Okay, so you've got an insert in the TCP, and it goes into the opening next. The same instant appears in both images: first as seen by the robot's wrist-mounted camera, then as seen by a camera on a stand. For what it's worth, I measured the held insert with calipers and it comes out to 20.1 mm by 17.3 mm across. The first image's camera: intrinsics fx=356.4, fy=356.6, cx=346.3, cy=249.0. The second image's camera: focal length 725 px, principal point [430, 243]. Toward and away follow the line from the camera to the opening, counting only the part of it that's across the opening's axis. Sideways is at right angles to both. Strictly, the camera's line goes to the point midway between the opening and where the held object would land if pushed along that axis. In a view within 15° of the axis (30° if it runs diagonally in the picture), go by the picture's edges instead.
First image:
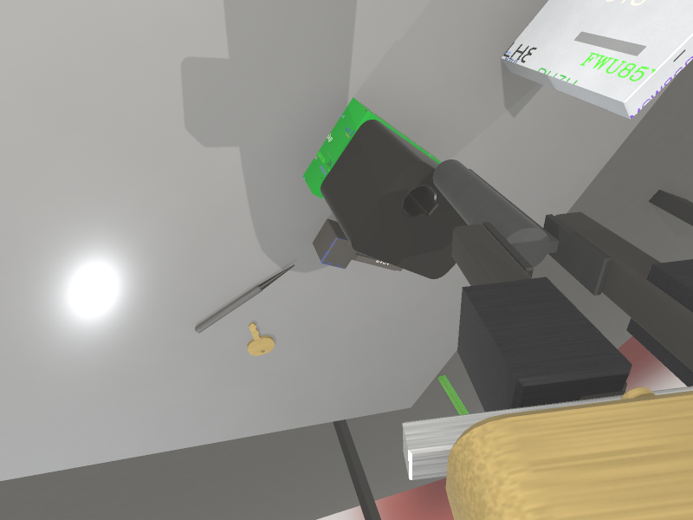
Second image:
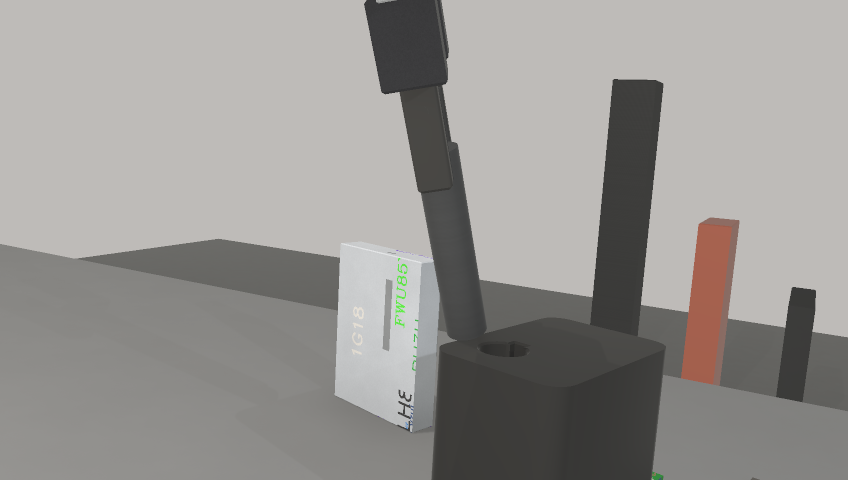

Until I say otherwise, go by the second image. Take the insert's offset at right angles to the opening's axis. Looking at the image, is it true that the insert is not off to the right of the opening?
Yes
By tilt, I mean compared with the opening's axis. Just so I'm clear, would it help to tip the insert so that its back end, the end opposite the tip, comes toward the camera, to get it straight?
No
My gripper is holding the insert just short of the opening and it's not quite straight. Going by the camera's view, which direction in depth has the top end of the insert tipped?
Toward the camera
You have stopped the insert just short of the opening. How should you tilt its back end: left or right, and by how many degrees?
Right, 11°
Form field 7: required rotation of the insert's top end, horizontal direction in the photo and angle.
Right, 11°
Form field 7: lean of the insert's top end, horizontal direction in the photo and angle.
Left, 11°
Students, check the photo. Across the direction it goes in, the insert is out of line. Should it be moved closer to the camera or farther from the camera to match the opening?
Closer
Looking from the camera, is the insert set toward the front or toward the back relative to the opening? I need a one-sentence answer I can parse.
It is set toward the back.
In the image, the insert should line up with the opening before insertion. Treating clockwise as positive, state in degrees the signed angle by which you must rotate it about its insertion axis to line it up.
+40°
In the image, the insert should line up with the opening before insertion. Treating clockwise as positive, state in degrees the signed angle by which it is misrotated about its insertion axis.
-40°
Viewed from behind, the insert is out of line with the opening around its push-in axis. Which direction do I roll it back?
Clockwise
